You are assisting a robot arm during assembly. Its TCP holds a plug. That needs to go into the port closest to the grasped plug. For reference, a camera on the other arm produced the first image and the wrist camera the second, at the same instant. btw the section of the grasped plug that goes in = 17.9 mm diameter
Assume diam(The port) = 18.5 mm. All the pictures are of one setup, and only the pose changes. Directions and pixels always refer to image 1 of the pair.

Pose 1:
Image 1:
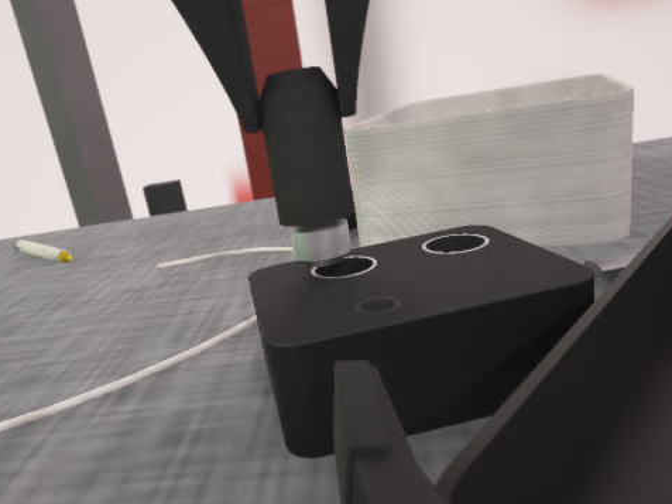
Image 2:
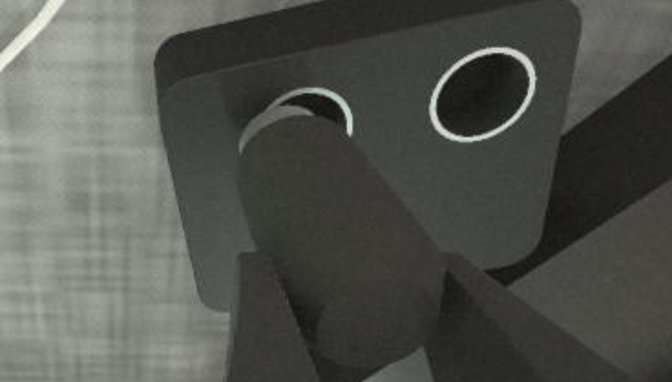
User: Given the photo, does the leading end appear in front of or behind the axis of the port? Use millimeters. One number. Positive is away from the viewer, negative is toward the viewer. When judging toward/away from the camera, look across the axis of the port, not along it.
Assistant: 0.0
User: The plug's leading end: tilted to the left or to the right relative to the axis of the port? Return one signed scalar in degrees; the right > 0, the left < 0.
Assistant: 0
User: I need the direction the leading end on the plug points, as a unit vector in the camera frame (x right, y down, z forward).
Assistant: [0.17, 0.94, 0.30]

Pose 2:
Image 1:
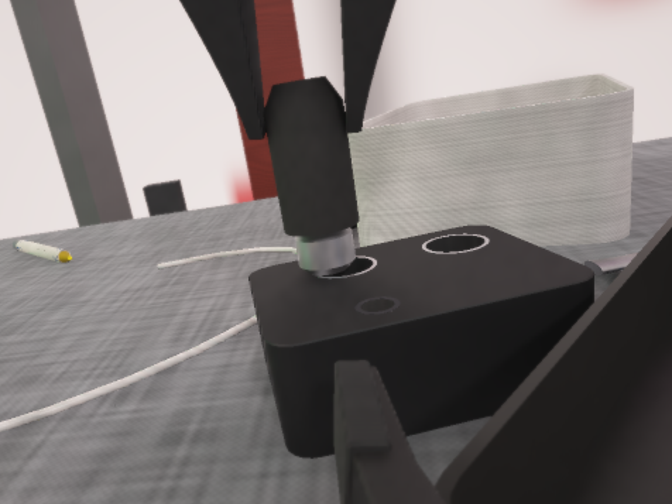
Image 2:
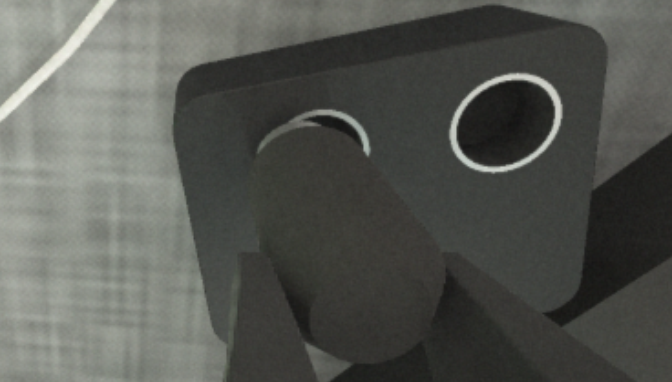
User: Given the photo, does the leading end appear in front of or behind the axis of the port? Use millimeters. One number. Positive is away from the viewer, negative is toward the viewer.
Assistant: 0.0
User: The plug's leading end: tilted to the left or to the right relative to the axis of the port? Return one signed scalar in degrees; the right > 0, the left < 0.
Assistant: 0
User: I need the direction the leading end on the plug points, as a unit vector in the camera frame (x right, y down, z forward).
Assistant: [0.16, 0.93, 0.33]

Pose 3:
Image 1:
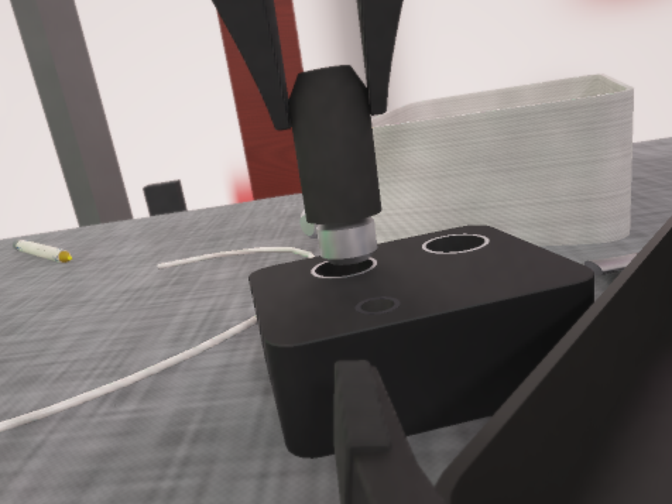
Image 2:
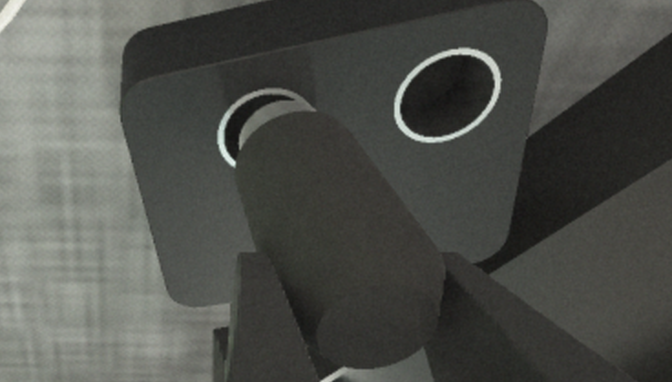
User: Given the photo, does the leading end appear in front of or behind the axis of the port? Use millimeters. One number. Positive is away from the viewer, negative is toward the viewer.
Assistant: 0.7
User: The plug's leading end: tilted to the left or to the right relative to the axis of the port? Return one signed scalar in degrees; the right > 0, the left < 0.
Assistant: 0
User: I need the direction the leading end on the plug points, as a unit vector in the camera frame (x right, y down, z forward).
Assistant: [0.16, 0.94, 0.29]
